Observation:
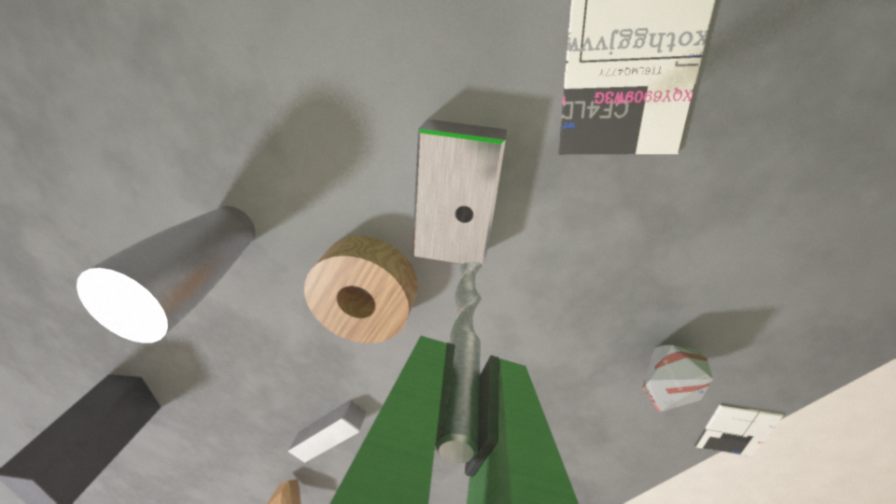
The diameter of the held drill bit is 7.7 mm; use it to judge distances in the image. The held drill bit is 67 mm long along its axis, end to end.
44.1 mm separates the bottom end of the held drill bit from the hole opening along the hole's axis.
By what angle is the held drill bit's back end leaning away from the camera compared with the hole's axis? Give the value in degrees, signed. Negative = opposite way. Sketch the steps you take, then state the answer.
Leading end at [470, 266]
50 mm back along its center line: [461, 382]
If it were straight, that would be at [445, 388]
The difference has a component of 9.8 px towards the camera
At about 3.13 px/mm, that's 9.8 / 3.13 = 3.1 mm
Its back end leans asin(3.1 / 50) = 4° that way, so its leading end points away from the camera
Answer: -4
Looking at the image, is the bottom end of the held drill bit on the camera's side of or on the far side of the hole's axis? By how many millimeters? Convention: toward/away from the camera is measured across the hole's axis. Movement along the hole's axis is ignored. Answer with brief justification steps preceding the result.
Leading end at [470, 266], hole at [464, 214]
Gap along the axis ≈ 44.1 mm
Pushed straight in, it lands at [482, 210]
Its miss has a component of 8.4 px towards the camera
Scale that way ≈ 2.14 px/mm
Offset = 8.4 / 2.14 = 3.9 mm
Answer: 3.9 mm to the camera's side
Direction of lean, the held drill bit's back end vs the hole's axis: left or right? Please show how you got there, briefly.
Leading end at [470, 266]
50 mm back along its center line: [461, 382]
If it were straight, that would be at [445, 388]
The difference has a component of 13.7 px right
At about 4.62 px/mm, that's 13.7 / 4.62 = 3.0 mm
Its back end leans asin(3.0 / 50) = 3° that way, so its leading end points left
Answer: right
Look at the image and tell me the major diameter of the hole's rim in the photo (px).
19
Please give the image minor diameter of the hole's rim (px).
17
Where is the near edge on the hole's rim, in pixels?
[466, 205]
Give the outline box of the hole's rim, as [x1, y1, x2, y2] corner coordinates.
[454, 205, 473, 223]
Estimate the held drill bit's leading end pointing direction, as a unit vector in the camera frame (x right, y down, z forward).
[0.09, -0.47, 0.88]
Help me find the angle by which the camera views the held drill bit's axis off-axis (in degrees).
30
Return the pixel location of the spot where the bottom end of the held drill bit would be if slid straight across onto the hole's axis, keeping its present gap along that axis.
[447, 270]
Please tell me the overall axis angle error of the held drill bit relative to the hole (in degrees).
5
